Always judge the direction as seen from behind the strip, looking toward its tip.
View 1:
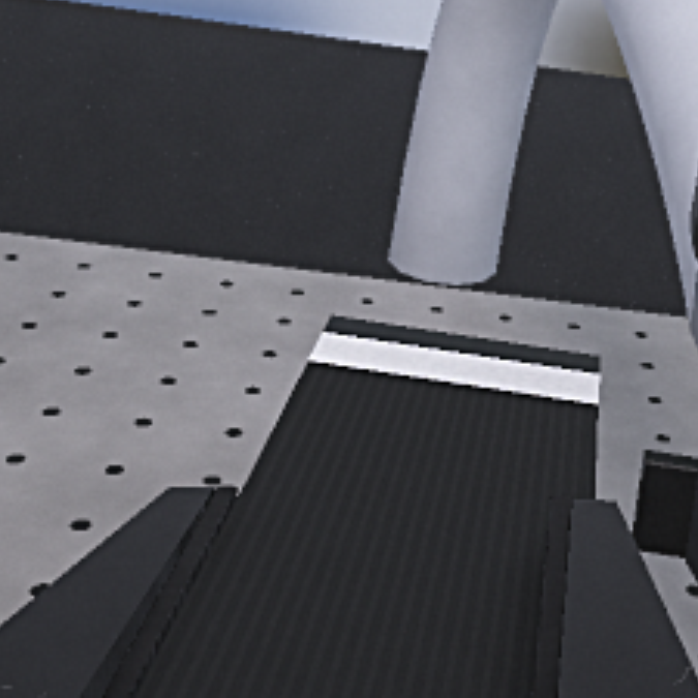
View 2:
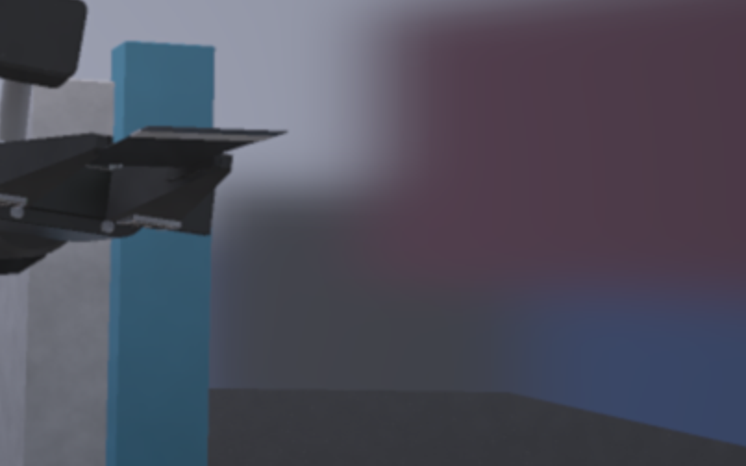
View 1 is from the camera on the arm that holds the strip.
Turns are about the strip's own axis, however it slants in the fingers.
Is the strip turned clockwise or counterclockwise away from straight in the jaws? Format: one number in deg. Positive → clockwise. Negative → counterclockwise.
6.8
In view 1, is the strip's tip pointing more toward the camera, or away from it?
away
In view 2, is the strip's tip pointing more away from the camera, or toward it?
toward
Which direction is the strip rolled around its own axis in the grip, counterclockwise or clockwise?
clockwise
